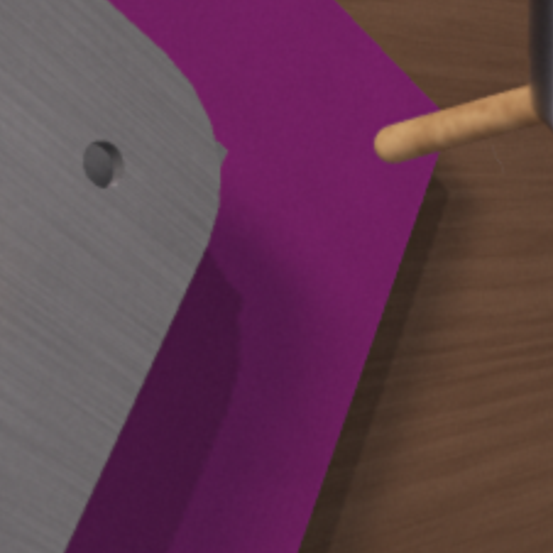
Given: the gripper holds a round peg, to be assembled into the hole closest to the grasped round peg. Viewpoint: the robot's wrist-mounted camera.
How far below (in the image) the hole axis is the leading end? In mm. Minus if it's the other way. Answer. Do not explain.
7.3
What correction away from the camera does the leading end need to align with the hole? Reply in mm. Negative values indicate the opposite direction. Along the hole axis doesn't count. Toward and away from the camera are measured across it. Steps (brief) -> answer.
Leading end at x=380, y=148, hole at x=103, y=164
Gap along the axis ≈ 37.4 mm
Pushed straight in, it lands at x=155, y=210
Its miss has a component of 35.7 px farther from the camera
Scale that way ≈ 6.57 px/mm
Offset = 35.7 / 6.57 = 5.4 mm
=> -5.4
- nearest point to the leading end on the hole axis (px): x=330, y=95
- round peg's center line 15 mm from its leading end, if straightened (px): x=484, y=119
